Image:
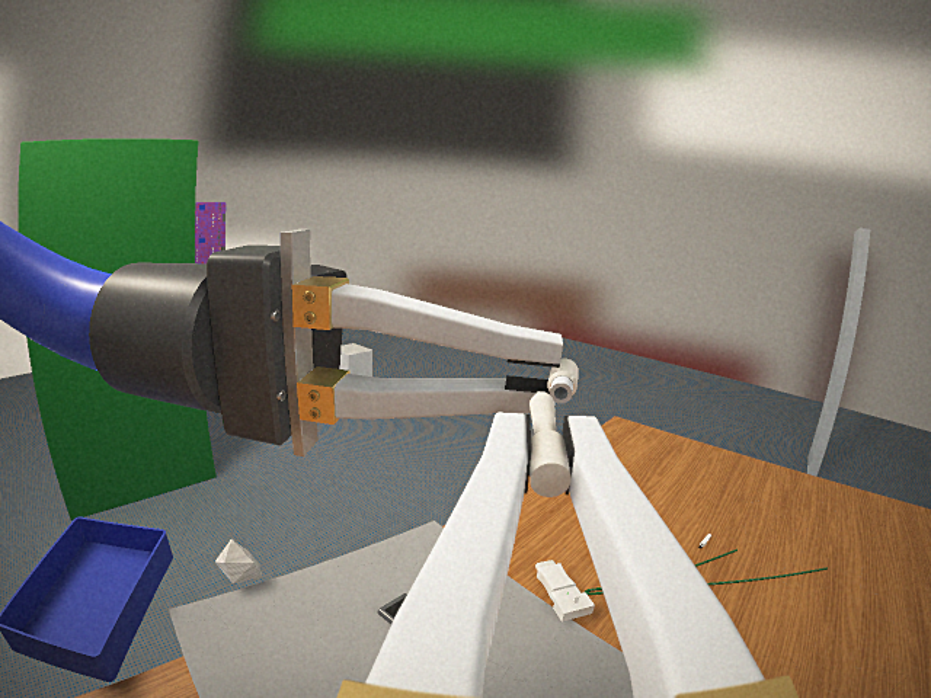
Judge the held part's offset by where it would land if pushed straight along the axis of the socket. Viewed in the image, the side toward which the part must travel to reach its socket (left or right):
Right
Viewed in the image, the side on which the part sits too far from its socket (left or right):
Left
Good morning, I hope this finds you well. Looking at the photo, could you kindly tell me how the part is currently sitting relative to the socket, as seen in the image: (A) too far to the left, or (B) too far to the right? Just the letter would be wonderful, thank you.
A
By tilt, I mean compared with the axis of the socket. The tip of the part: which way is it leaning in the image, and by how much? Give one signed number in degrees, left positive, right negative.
9°
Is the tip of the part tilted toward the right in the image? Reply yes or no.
no
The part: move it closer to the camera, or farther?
Farther
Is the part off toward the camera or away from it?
toward
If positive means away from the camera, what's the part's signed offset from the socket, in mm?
-2 mm
